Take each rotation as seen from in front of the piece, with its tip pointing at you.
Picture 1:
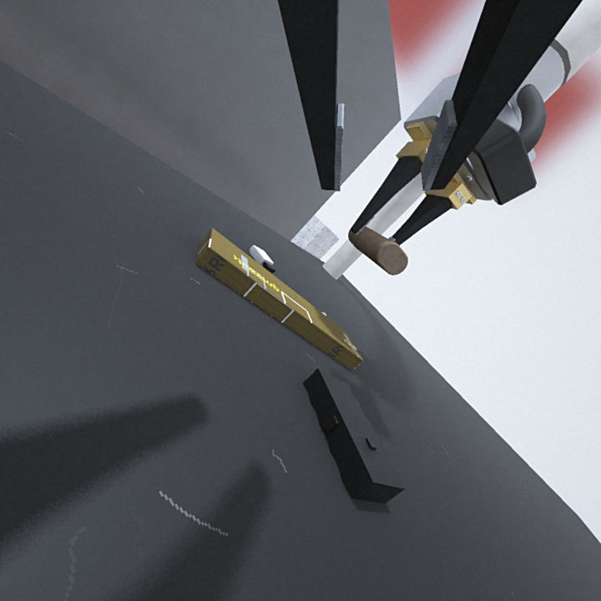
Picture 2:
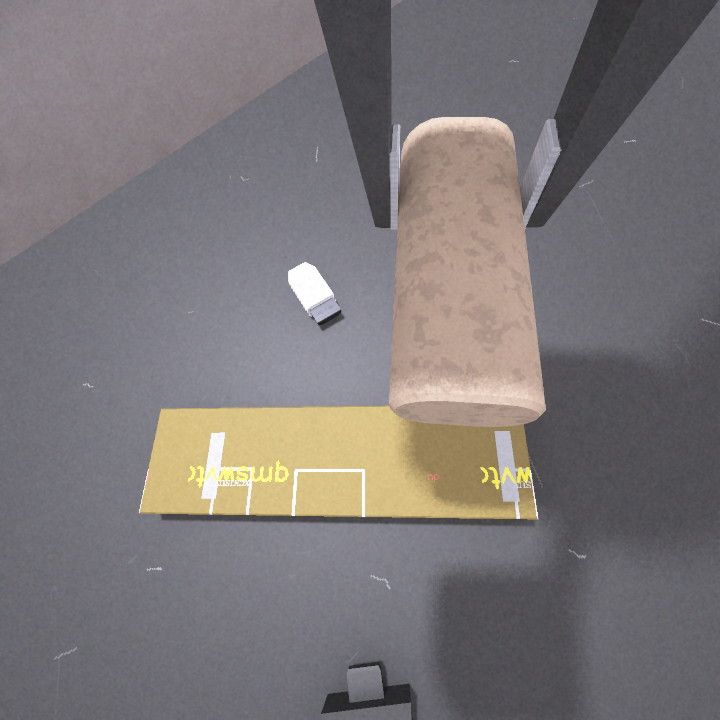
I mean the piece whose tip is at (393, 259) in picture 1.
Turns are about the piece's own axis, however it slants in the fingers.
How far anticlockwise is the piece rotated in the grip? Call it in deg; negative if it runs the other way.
-2
